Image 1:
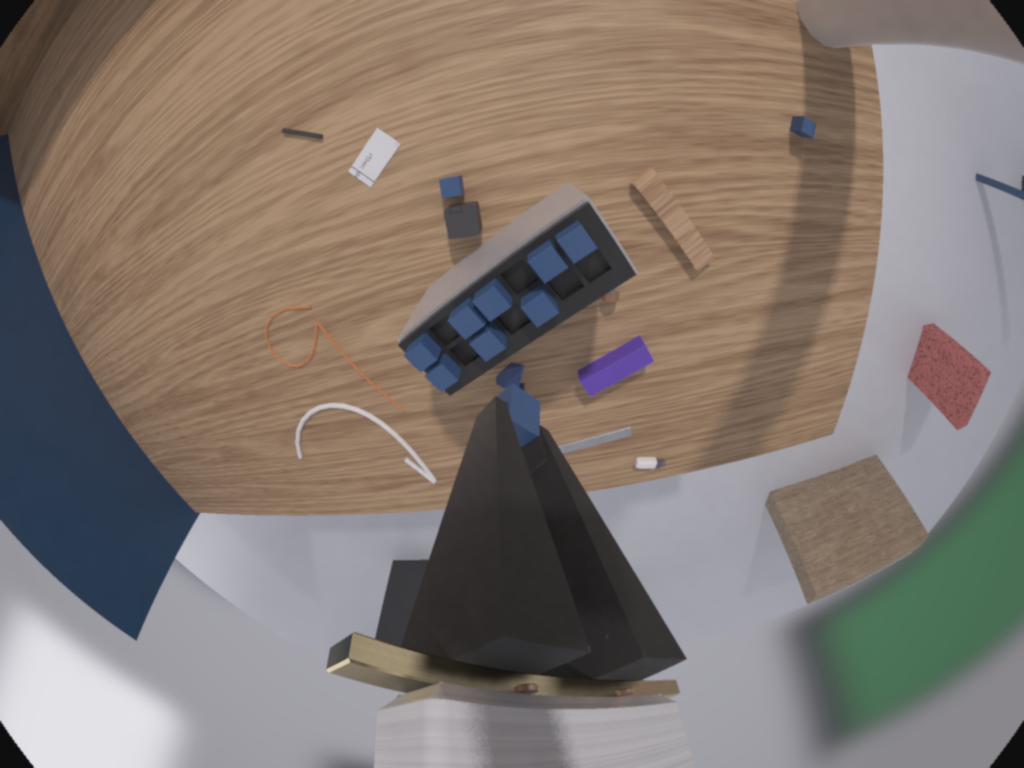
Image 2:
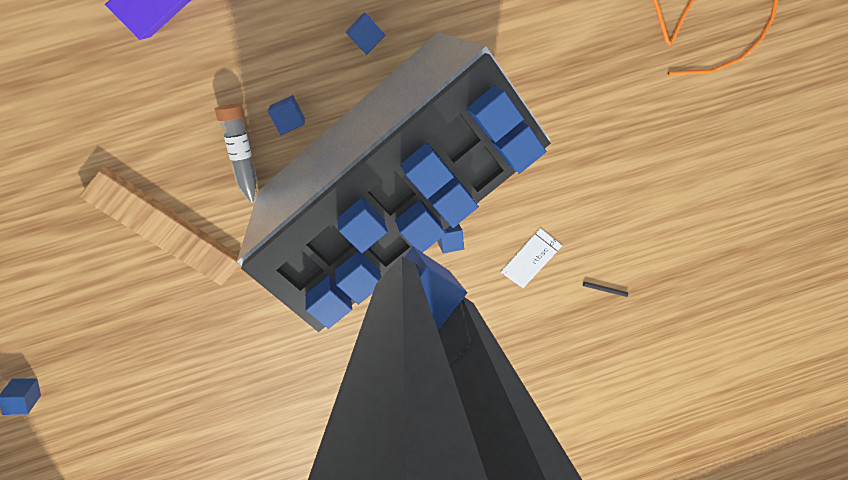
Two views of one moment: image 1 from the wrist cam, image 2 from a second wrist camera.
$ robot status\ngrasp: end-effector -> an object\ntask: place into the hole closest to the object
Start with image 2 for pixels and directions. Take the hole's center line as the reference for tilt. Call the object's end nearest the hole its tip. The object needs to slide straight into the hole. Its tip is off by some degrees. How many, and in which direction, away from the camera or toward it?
7 degrees, away from the camera.

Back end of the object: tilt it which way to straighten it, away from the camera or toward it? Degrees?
Away from the camera, 7°

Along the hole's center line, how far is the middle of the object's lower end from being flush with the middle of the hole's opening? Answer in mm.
90.2 mm

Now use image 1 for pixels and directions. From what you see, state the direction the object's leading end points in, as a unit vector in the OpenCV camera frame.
[0.08, -0.68, 0.73]

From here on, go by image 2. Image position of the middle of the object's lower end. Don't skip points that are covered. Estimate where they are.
x=417, y=277

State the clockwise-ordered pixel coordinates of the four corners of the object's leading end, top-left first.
x=412, y=247, x=448, y=270, x=421, y=306, x=385, y=284

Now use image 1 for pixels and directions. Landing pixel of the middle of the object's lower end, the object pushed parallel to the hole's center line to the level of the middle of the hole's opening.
x=517, y=320

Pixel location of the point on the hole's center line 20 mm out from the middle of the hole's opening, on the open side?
x=512, y=332

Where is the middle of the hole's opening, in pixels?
x=513, y=318

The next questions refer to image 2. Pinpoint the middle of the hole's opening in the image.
x=392, y=193

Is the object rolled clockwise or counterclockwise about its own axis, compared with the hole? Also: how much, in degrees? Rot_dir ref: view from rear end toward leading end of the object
12 degrees counterclockwise

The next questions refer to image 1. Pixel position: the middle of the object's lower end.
x=515, y=401

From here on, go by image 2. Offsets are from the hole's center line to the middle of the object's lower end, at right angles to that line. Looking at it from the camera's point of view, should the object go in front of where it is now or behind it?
behind

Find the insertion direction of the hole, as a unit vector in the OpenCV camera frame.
[-0.18, -0.42, 0.89]

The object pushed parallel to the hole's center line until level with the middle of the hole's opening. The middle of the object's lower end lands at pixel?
x=386, y=192

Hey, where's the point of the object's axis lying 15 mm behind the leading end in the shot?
x=427, y=293

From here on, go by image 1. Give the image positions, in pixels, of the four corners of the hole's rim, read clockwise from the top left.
x=495, y=316, x=516, y=301, x=532, y=321, x=511, y=335

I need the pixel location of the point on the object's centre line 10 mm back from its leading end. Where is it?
x=513, y=416

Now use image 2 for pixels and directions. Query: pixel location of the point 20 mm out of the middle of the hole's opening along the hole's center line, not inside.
x=397, y=207
